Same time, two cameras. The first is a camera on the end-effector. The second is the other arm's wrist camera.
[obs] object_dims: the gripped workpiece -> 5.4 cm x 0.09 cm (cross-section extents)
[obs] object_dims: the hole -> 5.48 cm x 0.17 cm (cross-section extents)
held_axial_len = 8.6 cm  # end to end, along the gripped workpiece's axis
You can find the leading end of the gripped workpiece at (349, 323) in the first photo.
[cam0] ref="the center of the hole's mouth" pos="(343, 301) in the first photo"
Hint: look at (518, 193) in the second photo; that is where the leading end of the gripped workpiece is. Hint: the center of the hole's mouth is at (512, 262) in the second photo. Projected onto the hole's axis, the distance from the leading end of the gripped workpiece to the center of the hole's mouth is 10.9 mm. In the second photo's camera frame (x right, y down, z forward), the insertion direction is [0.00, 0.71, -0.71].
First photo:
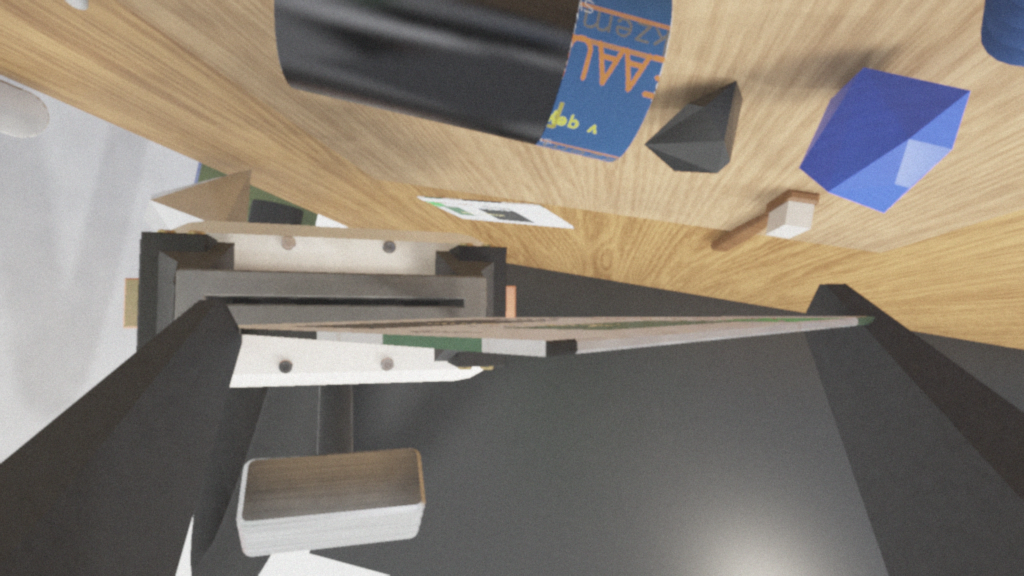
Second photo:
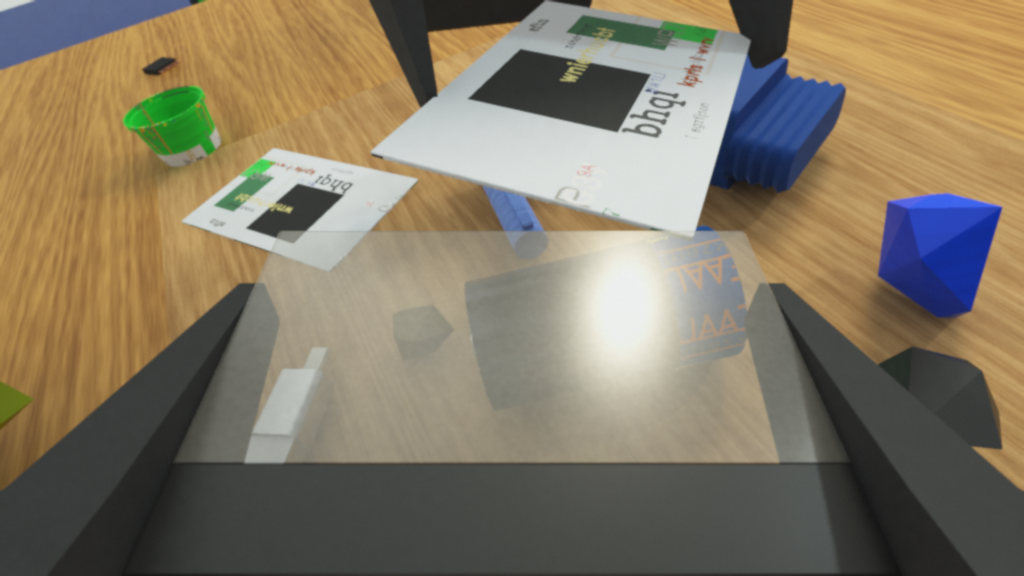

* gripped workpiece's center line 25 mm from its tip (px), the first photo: (412, 324)
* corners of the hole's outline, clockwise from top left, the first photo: (208, 295), (461, 298), (461, 306), (208, 303)
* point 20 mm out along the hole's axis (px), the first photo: (345, 300)
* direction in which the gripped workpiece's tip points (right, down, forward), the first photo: [-0.65, 0.04, 0.76]
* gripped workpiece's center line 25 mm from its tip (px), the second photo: (569, 123)
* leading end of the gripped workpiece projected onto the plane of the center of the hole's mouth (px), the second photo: (519, 238)
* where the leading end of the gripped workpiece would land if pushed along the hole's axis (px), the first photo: (347, 322)
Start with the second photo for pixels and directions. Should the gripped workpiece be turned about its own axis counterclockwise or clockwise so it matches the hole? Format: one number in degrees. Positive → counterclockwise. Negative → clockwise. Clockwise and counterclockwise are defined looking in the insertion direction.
-2
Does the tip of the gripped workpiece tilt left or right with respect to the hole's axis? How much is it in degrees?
23° left
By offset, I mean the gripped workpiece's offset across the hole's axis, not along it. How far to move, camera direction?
4.6 mm away from the camera.
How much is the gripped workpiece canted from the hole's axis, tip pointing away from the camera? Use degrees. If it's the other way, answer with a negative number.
-1
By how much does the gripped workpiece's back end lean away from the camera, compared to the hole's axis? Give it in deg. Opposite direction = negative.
1
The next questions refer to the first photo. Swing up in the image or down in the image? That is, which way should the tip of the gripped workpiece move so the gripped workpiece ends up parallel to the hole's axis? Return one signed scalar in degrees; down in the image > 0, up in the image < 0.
-1
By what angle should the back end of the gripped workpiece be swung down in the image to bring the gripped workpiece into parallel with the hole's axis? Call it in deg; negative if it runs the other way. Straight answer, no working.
1
